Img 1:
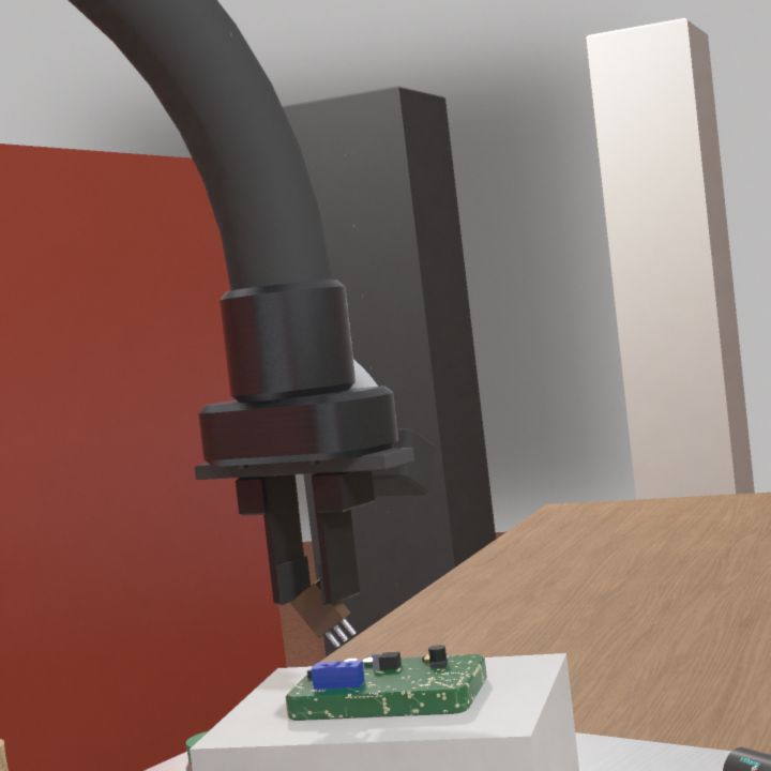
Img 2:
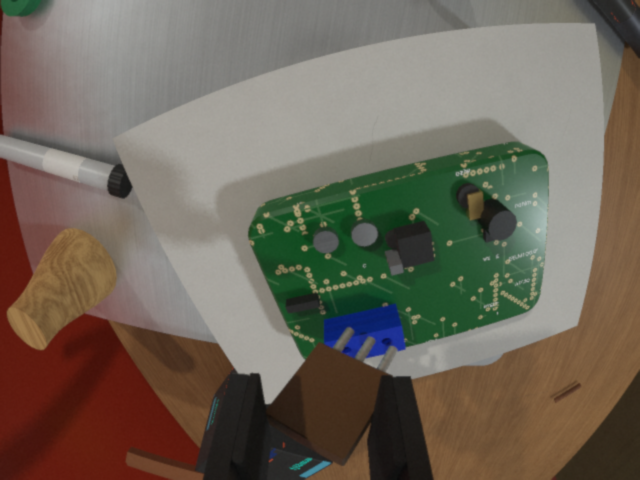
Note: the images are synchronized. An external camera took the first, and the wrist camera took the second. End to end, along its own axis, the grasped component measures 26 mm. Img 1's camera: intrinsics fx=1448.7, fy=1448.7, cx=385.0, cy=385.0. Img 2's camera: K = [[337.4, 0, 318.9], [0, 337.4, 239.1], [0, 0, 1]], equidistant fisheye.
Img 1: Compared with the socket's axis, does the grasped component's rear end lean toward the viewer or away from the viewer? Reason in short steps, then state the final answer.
If it were straight, the grasped component would be seen about 76° from end-on
It's seen about 87° from end-on
Its rear end leans 87 - 76 = 11° away from the viewer, so its leading end points toward the viewer
Final answer: away
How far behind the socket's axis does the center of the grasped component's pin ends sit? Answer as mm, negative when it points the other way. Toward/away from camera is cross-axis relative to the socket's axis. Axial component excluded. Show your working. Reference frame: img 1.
Img 1: leading end at (346, 640), socket at (336, 664)
Img 2: leading end at (371, 339), socket at (366, 346)
Let g be the gap along the axis, d the offset away from img 1's camera, and s the offset to the right in img 1
s ≈ 5.0 mm
In img 1 it looks 9.1 mm out along the axis: 0.97 g + 0.25 d = 9.1
In img 2 it looks -1.3 mm out along the axis: 0.73 g - 0.63 d - 0.27 s = -1.3
Solving: g = 7.2 mm, d = 8.3 mm
Final answer: 8.3
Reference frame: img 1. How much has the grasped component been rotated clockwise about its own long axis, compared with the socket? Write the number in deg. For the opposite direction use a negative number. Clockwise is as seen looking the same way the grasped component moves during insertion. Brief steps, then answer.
Across its leading end, its midline runs from (336, 647) to (355, 633)
Matched to the socket, that would run from (335, 648) to (357, 631)
So it's rolled about 16° clockwise
Final answer: 16
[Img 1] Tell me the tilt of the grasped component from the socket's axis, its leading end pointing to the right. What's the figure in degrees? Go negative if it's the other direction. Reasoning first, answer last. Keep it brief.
Leading end at (346, 640)
20 mm back along its center line: (315, 601)
If it were straight, that would be at (340, 591)
The difference has a component of 26.3 px to the left
At about 2.48 px/mm, that's 26.3 / 2.48 = 10.6 mm
Its rear end leans asin(10.6 / 20) = 32° that way, so its leading end points to the right
Final answer: 32
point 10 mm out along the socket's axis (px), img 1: (333, 639)
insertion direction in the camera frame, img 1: [0.12, 0.99, 0.07]
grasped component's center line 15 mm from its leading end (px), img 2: (335, 395)
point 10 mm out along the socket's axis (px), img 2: (370, 378)
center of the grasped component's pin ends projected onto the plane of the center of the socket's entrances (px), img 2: (367, 317)
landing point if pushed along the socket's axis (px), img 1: (348, 657)
